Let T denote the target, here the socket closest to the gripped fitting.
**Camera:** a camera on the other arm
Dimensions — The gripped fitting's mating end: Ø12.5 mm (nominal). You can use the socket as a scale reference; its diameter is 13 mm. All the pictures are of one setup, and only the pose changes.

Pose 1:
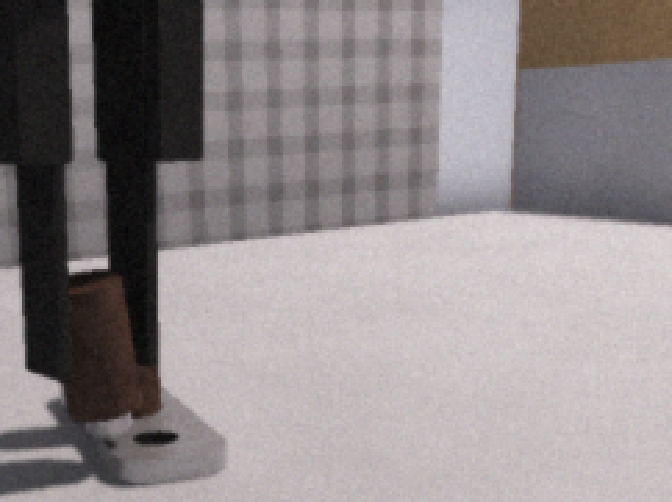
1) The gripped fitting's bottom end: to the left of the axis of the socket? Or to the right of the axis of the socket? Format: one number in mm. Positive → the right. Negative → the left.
-12.8
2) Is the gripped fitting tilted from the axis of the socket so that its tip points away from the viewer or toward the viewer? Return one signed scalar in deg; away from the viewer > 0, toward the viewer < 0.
7

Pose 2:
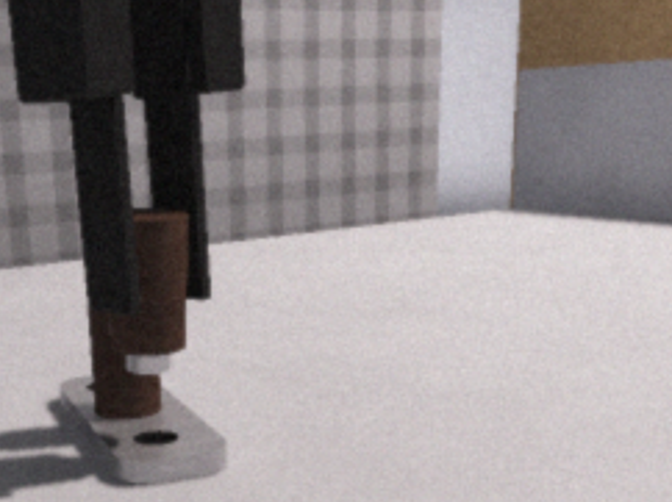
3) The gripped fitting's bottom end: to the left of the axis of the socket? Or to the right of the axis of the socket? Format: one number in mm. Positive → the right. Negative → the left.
-1.1
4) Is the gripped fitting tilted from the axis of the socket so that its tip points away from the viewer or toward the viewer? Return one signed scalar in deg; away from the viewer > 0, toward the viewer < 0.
4

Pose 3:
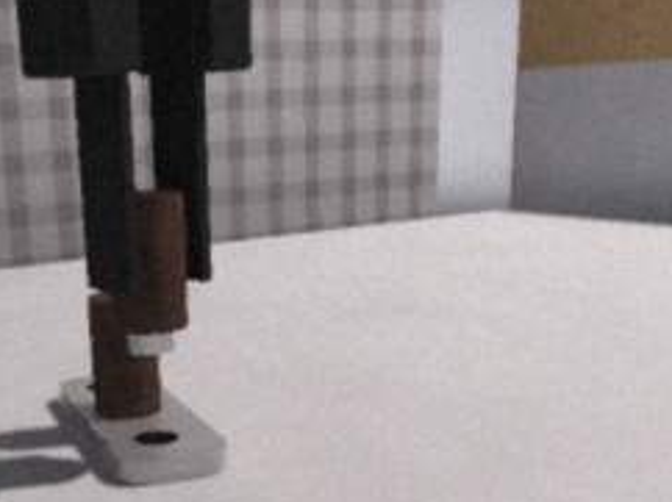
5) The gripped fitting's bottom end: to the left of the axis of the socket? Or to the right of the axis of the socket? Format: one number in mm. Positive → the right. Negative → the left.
0.1
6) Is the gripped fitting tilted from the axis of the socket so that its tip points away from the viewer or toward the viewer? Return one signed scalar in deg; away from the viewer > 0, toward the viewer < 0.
0

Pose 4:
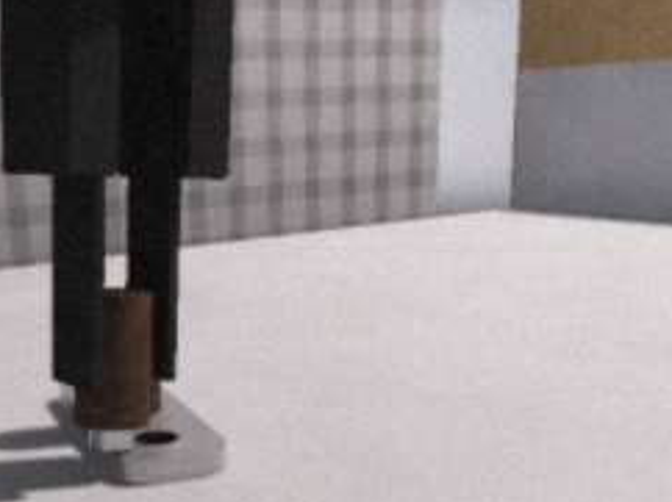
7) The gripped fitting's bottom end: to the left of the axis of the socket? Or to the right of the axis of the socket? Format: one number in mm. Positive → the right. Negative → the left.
-12.5
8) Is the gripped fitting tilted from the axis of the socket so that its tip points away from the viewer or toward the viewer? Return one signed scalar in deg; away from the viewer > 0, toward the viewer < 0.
-3

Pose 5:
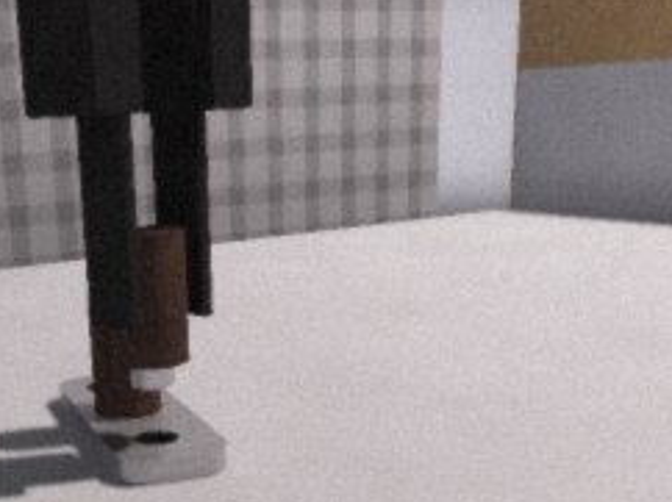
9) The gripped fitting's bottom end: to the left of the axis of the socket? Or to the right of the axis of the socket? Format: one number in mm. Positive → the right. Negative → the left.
0.0
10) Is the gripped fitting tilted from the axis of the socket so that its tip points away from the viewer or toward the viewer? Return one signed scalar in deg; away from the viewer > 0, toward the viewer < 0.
0

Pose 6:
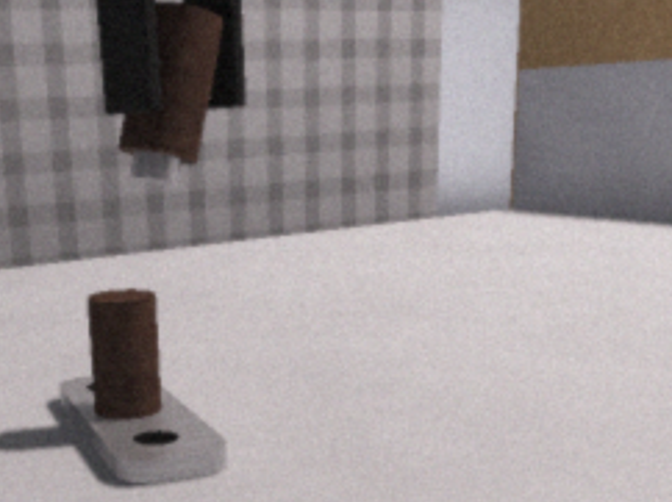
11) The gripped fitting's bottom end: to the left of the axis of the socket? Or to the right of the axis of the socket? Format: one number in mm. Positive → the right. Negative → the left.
2.8
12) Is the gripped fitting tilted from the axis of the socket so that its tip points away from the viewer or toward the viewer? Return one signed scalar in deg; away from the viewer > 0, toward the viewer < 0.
-10
